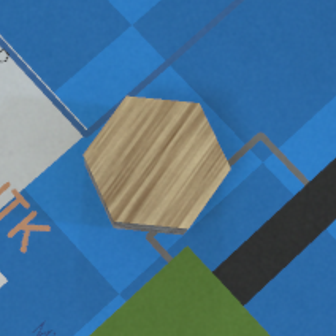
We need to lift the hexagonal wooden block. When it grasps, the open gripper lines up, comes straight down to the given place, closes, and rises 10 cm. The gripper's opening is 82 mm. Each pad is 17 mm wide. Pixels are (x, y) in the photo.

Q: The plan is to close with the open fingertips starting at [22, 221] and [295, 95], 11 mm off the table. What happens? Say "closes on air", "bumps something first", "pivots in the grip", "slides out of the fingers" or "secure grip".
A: secure grip
